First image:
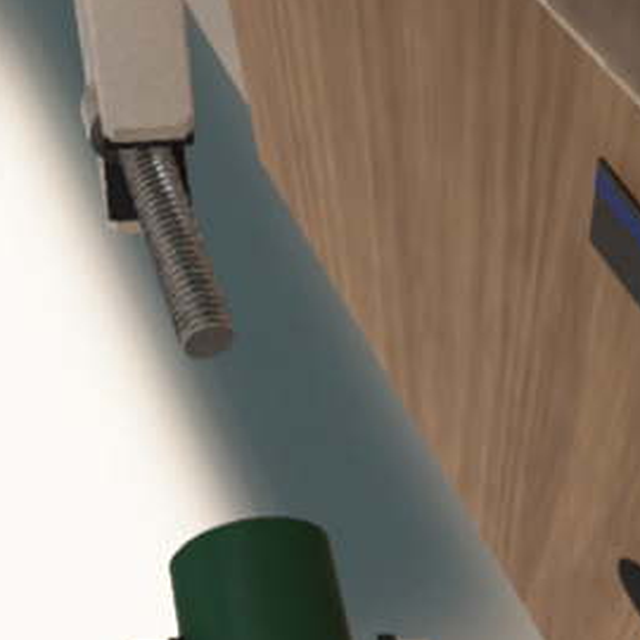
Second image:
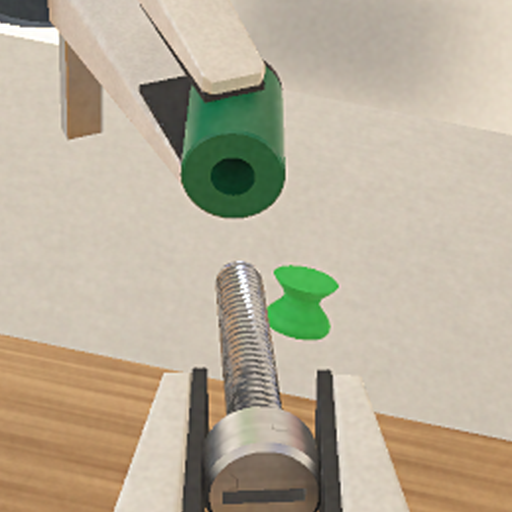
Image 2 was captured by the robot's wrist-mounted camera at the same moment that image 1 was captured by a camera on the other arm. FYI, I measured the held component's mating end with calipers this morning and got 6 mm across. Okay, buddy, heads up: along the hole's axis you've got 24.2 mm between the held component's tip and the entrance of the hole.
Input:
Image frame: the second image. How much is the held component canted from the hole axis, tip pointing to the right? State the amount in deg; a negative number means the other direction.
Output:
-4
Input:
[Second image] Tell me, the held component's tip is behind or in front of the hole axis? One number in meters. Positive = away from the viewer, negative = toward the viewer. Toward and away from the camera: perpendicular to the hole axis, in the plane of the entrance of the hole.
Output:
0.0000
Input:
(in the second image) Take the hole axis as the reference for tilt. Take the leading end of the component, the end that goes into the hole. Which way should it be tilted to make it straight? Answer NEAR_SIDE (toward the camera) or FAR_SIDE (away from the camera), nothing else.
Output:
NEAR_SIDE
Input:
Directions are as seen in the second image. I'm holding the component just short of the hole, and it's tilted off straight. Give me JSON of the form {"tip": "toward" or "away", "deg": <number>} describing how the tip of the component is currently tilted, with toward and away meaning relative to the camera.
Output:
{"tip": "away", "deg": 6}
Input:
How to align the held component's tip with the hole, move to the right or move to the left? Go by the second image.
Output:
left
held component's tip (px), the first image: (208, 342)
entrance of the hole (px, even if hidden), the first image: (248, 552)
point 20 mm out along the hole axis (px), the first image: (214, 370)
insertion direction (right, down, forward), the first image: [0.16, 0.81, -0.57]
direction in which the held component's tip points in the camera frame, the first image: [0.26, 0.74, -0.62]
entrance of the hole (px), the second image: (232, 176)
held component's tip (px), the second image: (238, 280)
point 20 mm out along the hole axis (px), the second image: (229, 259)
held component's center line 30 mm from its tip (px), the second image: (257, 436)
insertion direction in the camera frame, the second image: [0.05, -0.43, 0.90]
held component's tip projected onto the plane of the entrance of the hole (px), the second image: (242, 177)
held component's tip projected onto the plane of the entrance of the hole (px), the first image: (248, 557)
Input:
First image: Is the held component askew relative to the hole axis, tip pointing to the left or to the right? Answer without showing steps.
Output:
right
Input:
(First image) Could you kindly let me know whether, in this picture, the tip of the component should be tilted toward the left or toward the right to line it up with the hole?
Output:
The tip should be tilted toward the left.
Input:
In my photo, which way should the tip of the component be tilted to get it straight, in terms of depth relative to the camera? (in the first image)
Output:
Away from the camera
